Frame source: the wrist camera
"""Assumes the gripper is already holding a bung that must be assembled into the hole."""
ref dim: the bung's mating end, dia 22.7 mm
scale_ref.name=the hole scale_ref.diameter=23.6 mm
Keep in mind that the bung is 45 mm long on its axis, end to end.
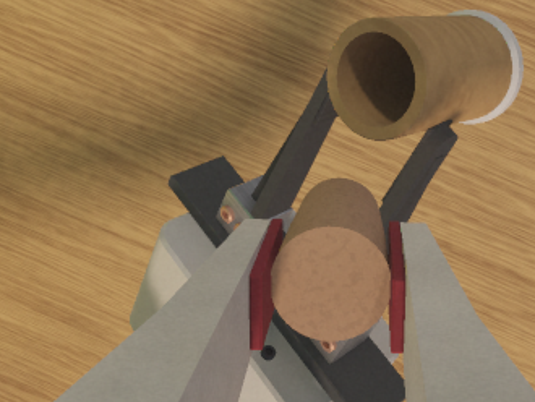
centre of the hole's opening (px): (374, 79)
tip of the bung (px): (339, 216)
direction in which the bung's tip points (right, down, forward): [0.00, -0.21, 0.98]
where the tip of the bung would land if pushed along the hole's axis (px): (353, 211)
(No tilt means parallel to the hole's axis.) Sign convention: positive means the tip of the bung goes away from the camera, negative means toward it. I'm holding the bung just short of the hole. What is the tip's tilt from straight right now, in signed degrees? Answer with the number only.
33
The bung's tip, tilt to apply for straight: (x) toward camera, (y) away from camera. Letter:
x
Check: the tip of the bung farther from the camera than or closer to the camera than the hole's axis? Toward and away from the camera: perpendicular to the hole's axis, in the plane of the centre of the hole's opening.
farther
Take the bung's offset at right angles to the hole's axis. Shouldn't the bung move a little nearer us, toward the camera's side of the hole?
Yes
